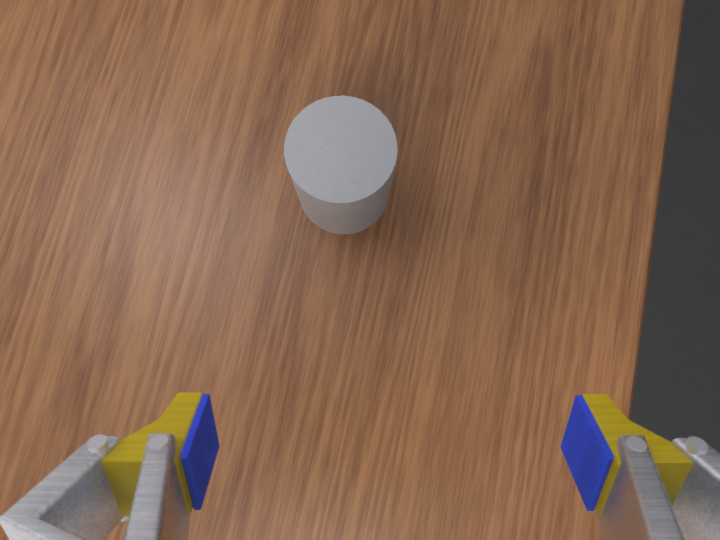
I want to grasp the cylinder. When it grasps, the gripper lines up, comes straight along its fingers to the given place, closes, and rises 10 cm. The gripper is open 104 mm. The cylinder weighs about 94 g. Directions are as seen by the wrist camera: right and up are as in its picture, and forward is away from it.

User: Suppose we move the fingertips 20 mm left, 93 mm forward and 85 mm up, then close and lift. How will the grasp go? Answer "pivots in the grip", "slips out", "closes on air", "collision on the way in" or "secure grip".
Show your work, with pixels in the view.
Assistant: Open fingertips: [227, 184] and [446, 185]
Their height above the table: 30 mm
Way in: clear.
The fingers overlap it by 31 mm from their tips.
Width at the pads: 48 mm
Once gripped, the pads press on it head-on.
Weight: about 94 g
Center of mass: [342, 171]
The pads can hold that.
Answer: secure grip

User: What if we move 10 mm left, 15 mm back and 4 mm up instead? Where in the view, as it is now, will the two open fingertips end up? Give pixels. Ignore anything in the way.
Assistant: [160, 421] and [550, 422]

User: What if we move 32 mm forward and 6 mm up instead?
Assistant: [240, 376] and [531, 378]

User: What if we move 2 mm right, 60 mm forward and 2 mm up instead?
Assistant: [261, 371] and [513, 372]
